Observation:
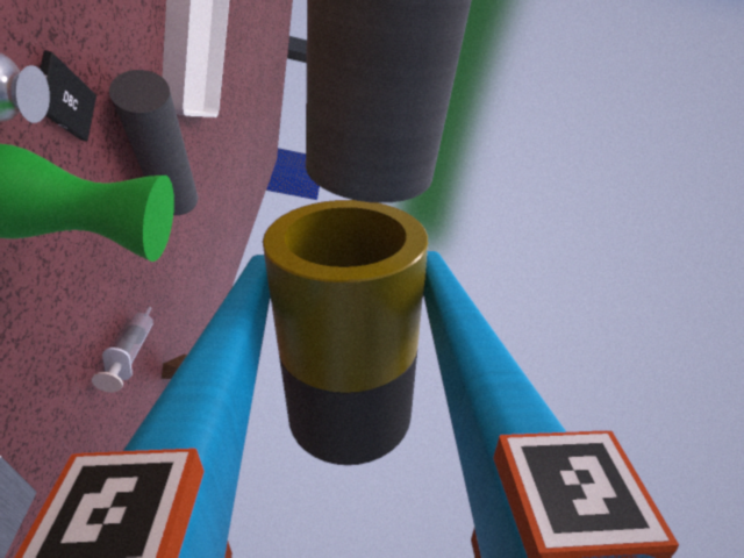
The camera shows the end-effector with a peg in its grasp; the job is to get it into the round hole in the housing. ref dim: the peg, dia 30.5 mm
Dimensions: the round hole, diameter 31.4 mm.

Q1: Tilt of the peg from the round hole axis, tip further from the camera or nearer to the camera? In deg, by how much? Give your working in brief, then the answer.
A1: Tip at (369, 168)
30 mm back along its center line: (385, 29)
If it were straight, that would be at (370, 25)
The difference has a component of 2.0 px nearer to the camera
At about 0.6 px/mm, that's 2.0 / 0.6 = 3.3 mm
Its rear end leans asin(3.3 / 30) = 6° that way, so its tip points further from the camera
Answer: further, 6°
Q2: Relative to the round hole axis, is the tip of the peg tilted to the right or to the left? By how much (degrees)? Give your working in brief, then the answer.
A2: Tip at (369, 168)
30 mm back along its center line: (385, 29)
If it were straight, that would be at (370, 25)
The difference has a component of 13.7 px to the right
At about 5.02 px/mm, that's 13.7 / 5.02 = 2.7 mm
Its rear end leans asin(2.7 / 30) = 5° that way, so its tip points to the left
Answer: left, 5°
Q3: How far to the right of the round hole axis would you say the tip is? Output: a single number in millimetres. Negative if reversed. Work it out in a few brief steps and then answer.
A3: Tip at (369, 168), round hole at (345, 233)
Gap along the axis ≈ 17.0 mm
Pushed straight in, it lands at (368, 231)
Its miss has a component of 22.9 px to the right
Scale that way ≈ 3.85 px/mm
Offset = 22.9 / 3.85 = 5.9 mm
Answer: 5.9
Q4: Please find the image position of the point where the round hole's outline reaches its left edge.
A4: (285, 234)
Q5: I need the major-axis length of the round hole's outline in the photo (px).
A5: 122 px
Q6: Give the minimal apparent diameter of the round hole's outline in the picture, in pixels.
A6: 60 px
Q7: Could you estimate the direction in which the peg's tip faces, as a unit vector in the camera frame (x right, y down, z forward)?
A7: [-0.11, 0.75, 0.66]
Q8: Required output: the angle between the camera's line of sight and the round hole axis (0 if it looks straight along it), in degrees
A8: 61°
